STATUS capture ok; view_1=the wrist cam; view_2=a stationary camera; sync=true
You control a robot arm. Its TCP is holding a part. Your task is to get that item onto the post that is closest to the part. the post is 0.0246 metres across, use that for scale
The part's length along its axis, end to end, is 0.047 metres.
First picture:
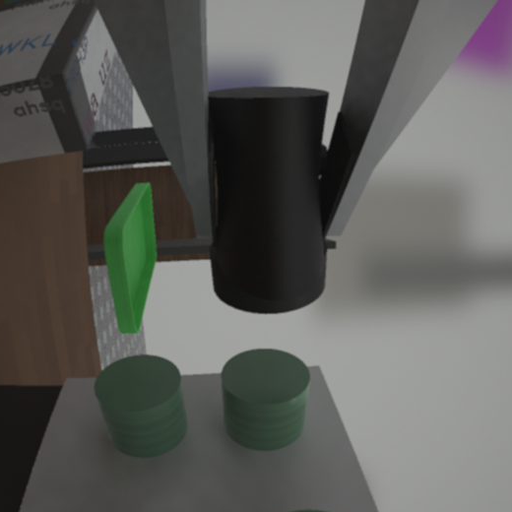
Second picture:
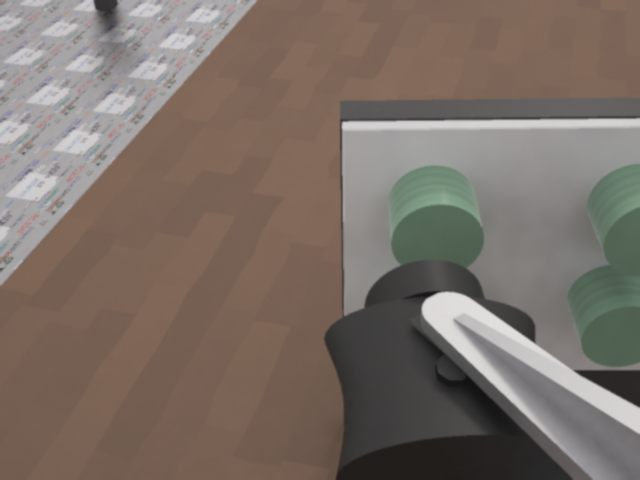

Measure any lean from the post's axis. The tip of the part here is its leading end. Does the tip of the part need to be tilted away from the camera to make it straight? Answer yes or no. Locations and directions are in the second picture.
yes
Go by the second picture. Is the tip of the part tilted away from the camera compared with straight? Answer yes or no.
no
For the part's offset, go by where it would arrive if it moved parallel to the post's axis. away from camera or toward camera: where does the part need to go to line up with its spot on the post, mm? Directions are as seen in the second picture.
away from camera, 2.1 mm
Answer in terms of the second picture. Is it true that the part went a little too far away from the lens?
No
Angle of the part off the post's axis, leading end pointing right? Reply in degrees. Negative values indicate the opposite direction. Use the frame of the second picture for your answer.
-4
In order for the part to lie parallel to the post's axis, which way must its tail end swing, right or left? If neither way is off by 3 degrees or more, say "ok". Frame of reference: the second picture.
left
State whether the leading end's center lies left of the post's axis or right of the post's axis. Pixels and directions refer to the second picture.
left
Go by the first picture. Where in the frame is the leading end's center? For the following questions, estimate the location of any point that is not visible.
x=269, y=282
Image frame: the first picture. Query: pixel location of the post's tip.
x=265, y=373
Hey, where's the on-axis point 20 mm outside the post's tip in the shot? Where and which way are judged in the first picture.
x=267, y=311
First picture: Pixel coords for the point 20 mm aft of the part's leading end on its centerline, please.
x=267, y=208
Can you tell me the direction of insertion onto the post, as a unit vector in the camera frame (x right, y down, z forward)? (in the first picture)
[-0.01, 0.89, 0.46]
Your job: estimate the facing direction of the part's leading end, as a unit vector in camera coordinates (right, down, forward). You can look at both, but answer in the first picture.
[0.04, 0.84, 0.54]
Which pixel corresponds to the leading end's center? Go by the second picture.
x=423, y=302
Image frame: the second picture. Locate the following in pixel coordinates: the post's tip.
x=437, y=242
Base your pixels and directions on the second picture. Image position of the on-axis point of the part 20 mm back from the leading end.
x=437, y=366
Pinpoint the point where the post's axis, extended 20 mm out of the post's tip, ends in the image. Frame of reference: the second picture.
x=444, y=292
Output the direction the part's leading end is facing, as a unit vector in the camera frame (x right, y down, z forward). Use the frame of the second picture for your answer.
[-0.06, -0.65, 0.76]
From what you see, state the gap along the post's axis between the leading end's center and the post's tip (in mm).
25.1
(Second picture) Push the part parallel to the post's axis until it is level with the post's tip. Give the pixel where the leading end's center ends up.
x=416, y=238
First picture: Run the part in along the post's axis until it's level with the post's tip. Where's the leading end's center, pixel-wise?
x=266, y=361
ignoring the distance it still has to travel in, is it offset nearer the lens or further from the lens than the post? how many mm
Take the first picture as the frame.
further from the lens, 5.8 mm
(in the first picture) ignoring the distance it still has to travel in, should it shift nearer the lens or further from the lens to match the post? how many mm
nearer the lens, 5.8 mm
